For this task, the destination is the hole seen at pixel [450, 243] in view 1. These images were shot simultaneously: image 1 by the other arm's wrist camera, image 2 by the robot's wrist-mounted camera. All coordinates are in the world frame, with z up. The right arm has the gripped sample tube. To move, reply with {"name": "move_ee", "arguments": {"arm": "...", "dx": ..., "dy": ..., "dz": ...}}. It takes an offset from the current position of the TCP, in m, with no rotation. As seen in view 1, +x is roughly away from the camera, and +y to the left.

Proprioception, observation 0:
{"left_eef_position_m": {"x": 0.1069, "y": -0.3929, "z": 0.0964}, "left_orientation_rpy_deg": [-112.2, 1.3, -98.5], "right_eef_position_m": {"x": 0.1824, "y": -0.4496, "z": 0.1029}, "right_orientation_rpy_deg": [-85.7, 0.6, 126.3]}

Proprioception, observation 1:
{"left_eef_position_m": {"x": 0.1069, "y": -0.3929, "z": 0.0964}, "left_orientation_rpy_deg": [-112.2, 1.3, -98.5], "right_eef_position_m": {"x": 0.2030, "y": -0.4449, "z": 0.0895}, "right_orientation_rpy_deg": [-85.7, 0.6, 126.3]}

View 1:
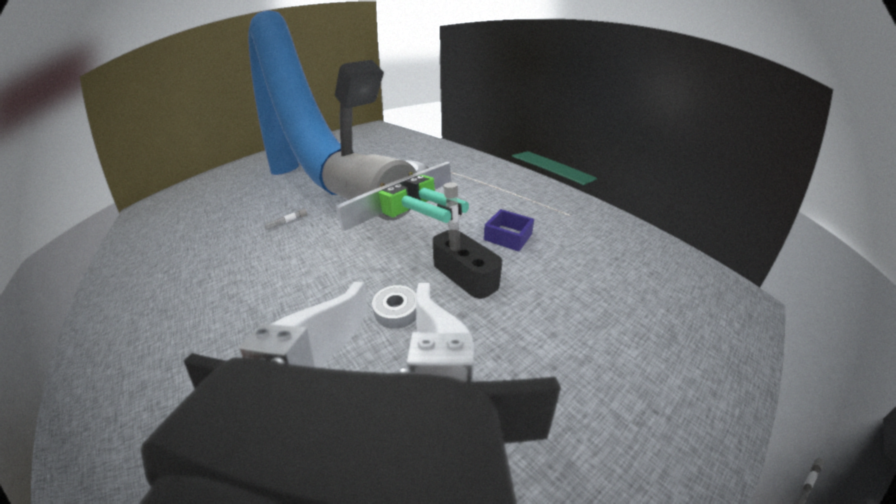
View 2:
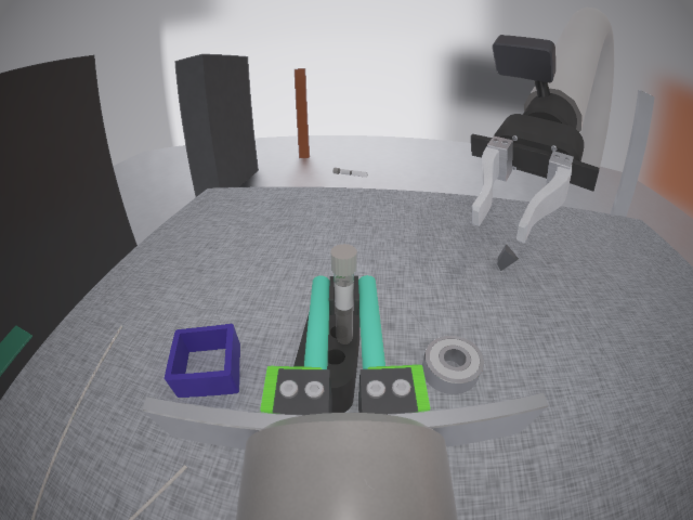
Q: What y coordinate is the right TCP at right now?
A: -0.4449
